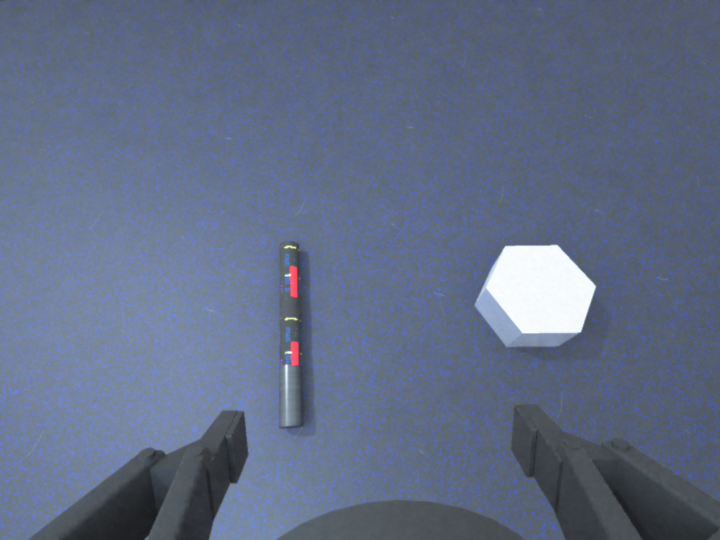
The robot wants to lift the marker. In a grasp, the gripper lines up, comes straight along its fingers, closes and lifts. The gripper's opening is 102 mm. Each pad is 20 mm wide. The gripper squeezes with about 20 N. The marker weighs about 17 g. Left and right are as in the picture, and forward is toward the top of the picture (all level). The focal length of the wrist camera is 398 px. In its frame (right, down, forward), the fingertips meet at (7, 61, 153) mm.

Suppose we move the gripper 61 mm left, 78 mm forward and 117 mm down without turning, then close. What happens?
It's held firmly, and lifts cleanly.
